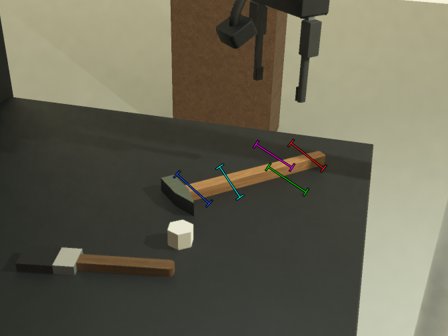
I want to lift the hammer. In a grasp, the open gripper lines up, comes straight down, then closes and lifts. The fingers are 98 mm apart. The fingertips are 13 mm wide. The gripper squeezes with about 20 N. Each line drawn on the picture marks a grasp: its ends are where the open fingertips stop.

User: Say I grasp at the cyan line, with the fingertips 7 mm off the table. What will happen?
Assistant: It swings in the fingers, since they grip too far from its center of mass.
